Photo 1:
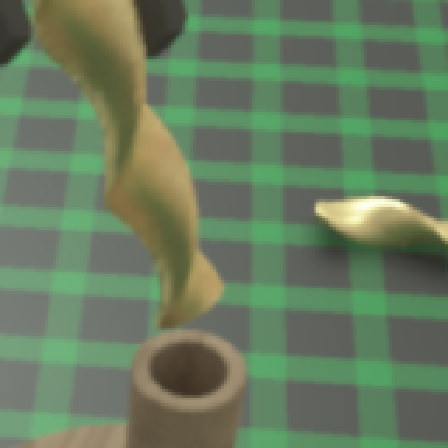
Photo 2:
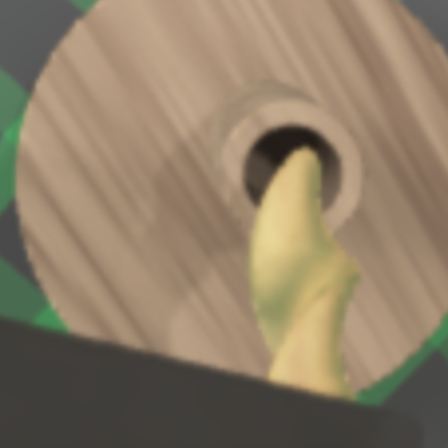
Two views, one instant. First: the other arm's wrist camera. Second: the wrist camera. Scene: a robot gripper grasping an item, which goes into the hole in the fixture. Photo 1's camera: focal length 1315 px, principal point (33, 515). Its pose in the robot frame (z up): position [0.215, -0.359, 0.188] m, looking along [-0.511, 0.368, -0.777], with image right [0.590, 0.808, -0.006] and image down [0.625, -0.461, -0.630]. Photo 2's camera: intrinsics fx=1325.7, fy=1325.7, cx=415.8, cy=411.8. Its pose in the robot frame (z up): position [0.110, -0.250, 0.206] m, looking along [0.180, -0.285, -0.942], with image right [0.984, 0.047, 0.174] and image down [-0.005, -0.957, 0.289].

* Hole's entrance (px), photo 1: (189, 368)
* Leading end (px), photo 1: (189, 305)
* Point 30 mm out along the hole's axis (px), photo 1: (210, 187)
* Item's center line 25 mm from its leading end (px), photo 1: (143, 180)
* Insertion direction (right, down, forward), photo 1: [0.01, 0.63, 0.78]
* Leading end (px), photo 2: (296, 194)
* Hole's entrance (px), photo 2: (293, 175)
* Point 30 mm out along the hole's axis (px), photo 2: (323, 217)
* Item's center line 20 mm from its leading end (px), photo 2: (308, 304)
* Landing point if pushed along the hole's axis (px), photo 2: (287, 180)
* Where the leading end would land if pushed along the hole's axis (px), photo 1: (182, 366)

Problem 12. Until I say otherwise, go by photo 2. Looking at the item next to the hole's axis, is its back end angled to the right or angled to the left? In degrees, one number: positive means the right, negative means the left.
-2

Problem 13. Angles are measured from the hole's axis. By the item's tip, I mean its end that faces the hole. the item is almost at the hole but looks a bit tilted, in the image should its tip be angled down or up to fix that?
its tip should be angled down.

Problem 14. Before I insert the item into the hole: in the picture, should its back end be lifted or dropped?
Lifted

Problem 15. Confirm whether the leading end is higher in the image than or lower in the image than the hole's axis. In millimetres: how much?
1 mm lower

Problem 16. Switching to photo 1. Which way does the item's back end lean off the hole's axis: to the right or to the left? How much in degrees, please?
16° left

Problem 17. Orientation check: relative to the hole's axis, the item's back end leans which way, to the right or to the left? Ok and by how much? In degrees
16° left
